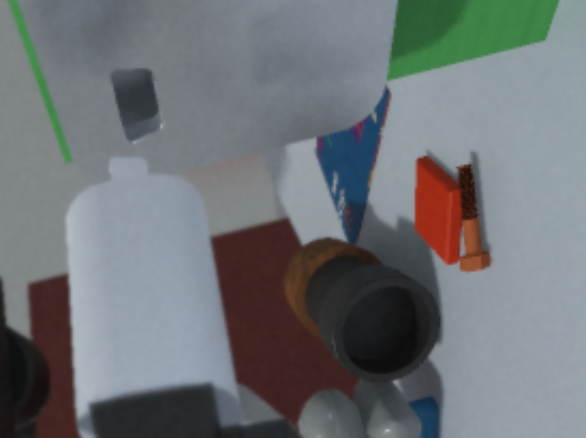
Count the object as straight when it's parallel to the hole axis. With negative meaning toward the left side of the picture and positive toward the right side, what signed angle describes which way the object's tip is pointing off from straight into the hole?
+5°

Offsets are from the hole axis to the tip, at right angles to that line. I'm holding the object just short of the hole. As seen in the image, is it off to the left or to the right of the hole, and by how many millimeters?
To the left, 4 mm
